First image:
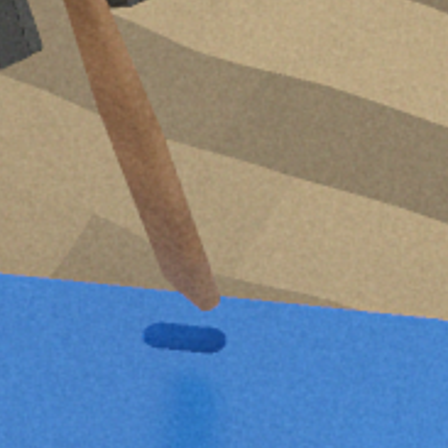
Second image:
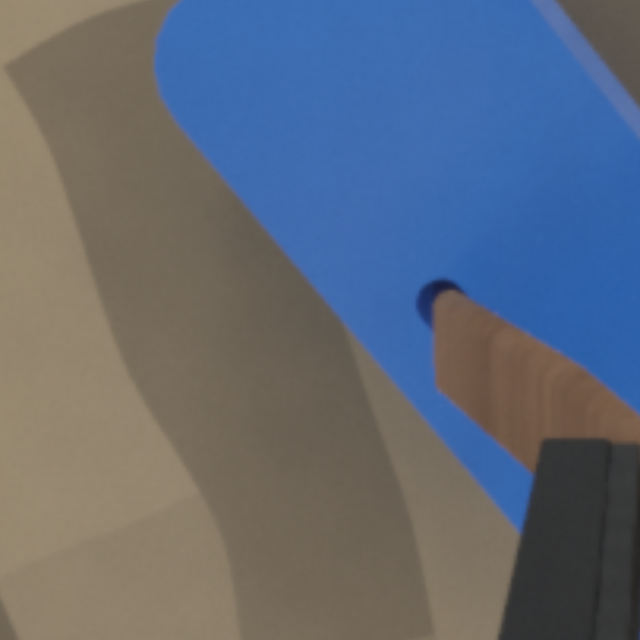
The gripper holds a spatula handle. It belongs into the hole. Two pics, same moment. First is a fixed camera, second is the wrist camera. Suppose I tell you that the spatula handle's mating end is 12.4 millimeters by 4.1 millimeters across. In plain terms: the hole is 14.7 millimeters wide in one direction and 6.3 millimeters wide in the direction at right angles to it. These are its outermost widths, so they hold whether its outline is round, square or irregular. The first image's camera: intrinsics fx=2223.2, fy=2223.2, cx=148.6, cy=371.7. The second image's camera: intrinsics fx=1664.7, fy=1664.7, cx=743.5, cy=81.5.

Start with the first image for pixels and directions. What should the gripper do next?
Swing the spatula handle's back end 10° right and 16° farther from the camera, pivoting on its leading end. Roll it 38° counterclockwise, as seen from its back end. Move the spatula handle 2.1 mm left. Then slide it straight in.

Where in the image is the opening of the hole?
(184, 337)

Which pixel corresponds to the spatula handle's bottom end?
(195, 296)

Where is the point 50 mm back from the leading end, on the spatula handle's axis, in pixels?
(134, 132)

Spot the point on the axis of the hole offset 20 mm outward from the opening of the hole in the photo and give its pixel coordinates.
(181, 252)

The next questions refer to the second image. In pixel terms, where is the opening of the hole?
(462, 329)

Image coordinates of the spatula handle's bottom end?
(443, 337)

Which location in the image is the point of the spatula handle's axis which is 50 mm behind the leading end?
(559, 423)

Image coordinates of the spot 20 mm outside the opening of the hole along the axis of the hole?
(448, 374)

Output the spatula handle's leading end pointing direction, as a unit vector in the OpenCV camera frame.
[-0.38, -0.02, 0.92]

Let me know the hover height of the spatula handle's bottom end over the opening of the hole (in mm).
10.1 mm

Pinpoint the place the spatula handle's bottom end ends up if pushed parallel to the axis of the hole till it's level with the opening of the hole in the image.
(451, 316)

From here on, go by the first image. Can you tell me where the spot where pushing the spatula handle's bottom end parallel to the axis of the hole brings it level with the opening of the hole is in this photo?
(197, 338)

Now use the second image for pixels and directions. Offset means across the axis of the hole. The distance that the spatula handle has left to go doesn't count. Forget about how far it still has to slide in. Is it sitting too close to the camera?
Yes
